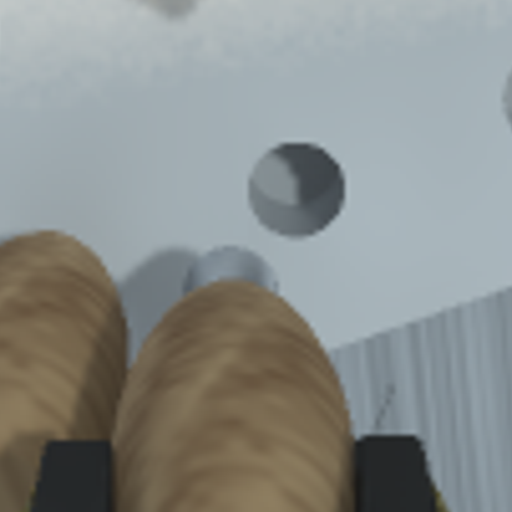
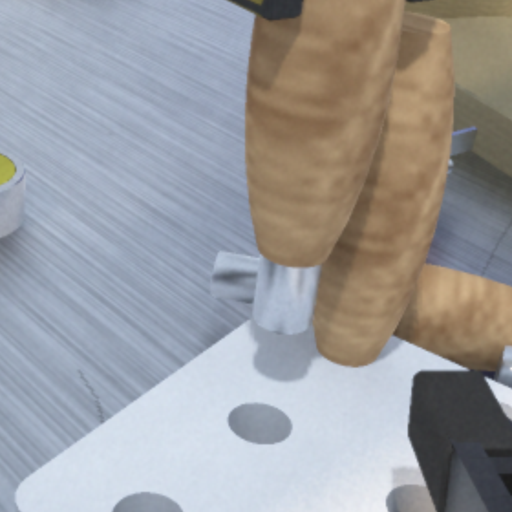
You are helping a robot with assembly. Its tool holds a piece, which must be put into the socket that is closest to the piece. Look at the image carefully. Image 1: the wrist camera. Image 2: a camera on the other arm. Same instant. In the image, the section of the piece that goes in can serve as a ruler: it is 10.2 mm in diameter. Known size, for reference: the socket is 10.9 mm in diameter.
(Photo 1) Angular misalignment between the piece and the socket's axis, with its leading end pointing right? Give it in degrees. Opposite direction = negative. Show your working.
Leading end at (230, 291)
50 mm back along its center line: (233, 482)
If it were straight, that would be at (226, 483)
The difference has a component of 7.2 px right
At about 11.9 px/mm, that's 7.2 / 11.9 = 0.6 mm
Its rear end leans asin(0.6 / 50) = 1° that way, so its leading end points left
Final answer: -1
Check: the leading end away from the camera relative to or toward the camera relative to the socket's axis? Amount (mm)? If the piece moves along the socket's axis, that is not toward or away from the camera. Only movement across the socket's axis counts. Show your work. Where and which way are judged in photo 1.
Photo 1: leading end at (230, 291), socket at (296, 190)
Photo 2: leading end at (282, 317), socket at (259, 423)
Let g be the gap along the axis, d the offset away from photo 1's camera, and s the offset to the right in photo 1
s ≈ -7.4 mm
In photo 1 it looks 10.0 mm out along the axis: 0.27 g + 0.96 d + 0.05 s = 10.0
In photo 2 it looks 17.8 mm out along the axis: 0.78 g + 0.45 d - 0.43 s = 17.8
Solving: g = 14.9 mm, d = 6.6 mm
Final answer: 6.6 mm away
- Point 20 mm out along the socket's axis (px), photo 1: (300, 244)
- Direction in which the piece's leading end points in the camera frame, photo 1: [0.01, -0.38, 0.92]
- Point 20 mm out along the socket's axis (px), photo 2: (276, 323)
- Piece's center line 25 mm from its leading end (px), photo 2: (303, 183)
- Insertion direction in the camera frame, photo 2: [-0.09, 0.86, 0.50]
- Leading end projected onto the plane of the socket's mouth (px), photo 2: (270, 389)
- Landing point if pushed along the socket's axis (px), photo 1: (231, 248)
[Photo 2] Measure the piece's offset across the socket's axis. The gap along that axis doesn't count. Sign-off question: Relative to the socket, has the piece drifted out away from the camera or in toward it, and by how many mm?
Out away from the camera, 9.8 mm
